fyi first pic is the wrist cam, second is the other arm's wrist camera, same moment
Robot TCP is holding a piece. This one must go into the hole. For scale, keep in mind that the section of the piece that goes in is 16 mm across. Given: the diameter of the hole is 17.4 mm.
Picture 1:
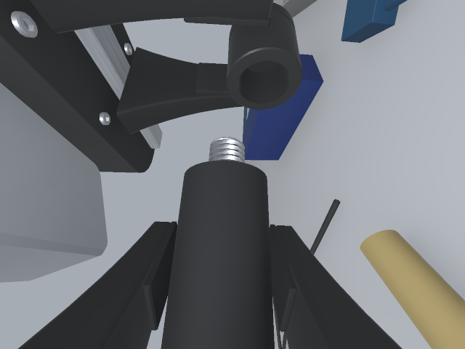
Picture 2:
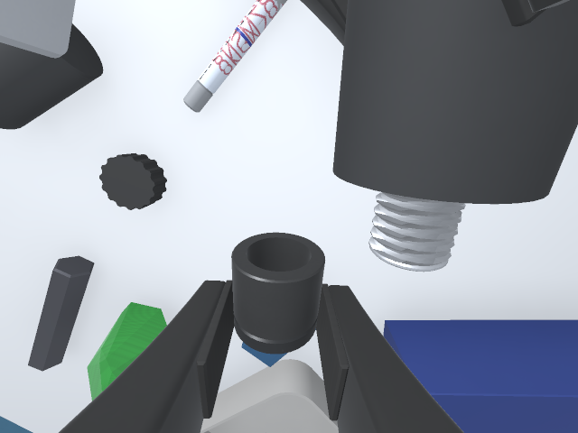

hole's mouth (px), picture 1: [263, 84]
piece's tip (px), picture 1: [227, 146]
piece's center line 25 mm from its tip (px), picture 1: [224, 199]
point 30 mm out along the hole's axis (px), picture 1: [267, 164]
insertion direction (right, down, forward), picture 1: [0.02, -0.92, 0.39]
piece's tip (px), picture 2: [405, 251]
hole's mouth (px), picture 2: [278, 252]
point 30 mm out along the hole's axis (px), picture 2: [284, 135]
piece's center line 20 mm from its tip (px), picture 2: [426, 157]
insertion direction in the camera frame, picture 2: [-0.06, 0.92, 0.38]
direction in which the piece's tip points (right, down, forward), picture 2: [0.00, 0.92, 0.38]
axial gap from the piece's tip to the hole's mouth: 8.4 mm
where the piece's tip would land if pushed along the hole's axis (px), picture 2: [397, 283]
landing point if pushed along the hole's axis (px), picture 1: [227, 131]
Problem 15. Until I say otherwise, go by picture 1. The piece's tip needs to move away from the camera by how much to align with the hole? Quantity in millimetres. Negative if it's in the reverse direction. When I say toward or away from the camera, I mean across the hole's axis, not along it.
-26.2
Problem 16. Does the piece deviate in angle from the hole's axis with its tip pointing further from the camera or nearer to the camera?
further
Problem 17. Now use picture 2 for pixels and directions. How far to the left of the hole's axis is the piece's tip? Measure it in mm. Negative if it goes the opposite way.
-29.5
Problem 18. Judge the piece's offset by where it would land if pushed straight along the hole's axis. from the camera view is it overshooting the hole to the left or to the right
to the right
